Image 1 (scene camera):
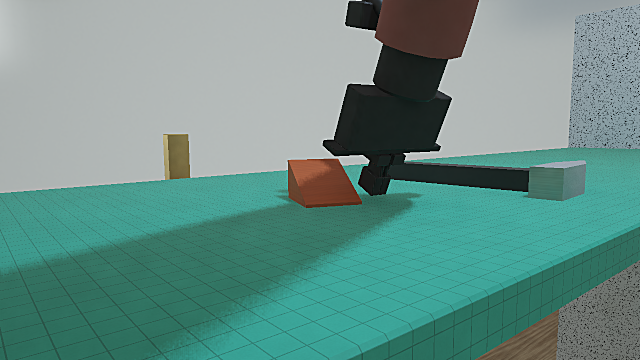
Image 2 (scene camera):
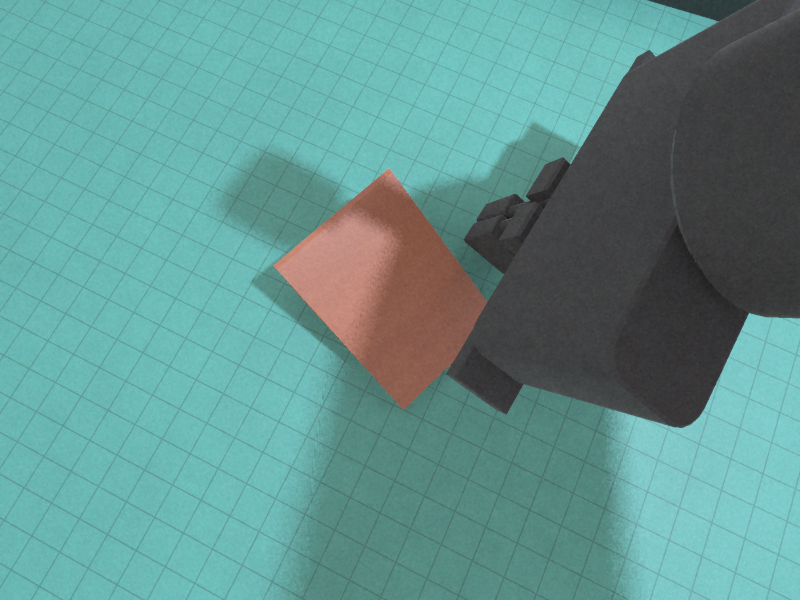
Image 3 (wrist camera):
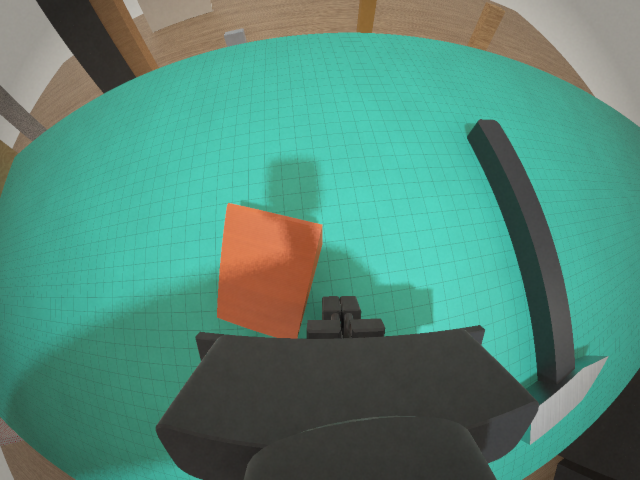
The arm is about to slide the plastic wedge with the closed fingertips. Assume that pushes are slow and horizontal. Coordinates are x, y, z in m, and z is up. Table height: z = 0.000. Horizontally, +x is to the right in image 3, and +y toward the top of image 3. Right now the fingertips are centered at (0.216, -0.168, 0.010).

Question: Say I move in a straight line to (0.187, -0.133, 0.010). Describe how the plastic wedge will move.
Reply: It slides, and turns counterclockwise by about 15° (seen from above).

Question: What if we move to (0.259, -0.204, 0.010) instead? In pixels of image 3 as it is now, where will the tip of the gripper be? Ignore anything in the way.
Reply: (408, 367)

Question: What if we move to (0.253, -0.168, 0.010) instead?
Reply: (399, 312)
